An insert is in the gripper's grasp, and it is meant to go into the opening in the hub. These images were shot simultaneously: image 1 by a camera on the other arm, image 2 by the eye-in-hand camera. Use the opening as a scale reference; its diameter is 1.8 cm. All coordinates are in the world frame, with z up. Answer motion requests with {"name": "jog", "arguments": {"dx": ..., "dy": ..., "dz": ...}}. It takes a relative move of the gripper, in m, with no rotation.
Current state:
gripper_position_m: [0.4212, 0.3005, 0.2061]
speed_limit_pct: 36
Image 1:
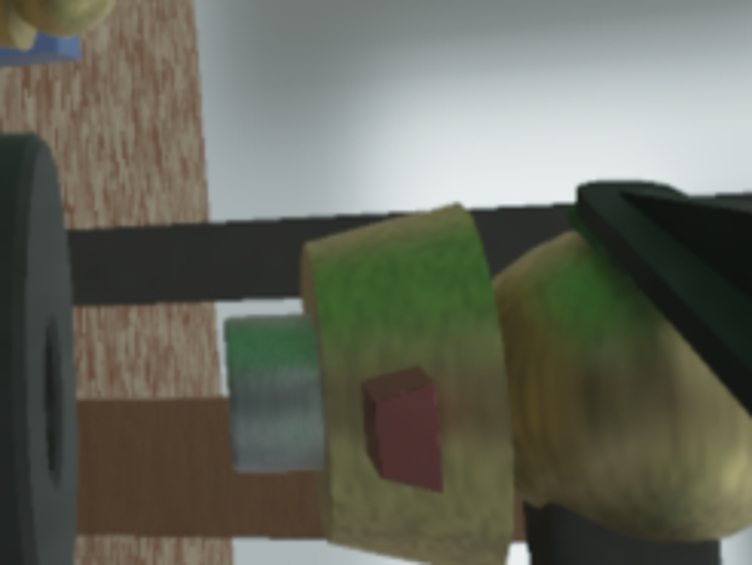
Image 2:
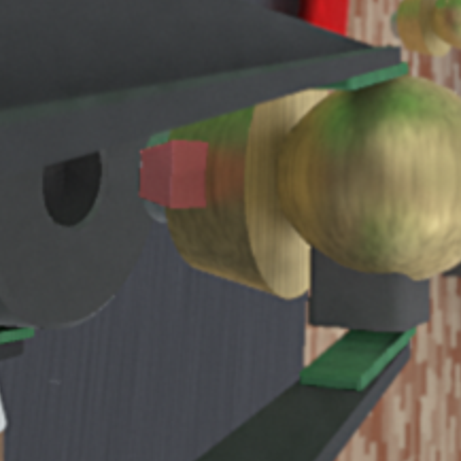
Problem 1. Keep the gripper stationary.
{"name": "jog", "arguments": {"dx": 0.0000, "dy": 0.0000, "dz": 0.0000}}
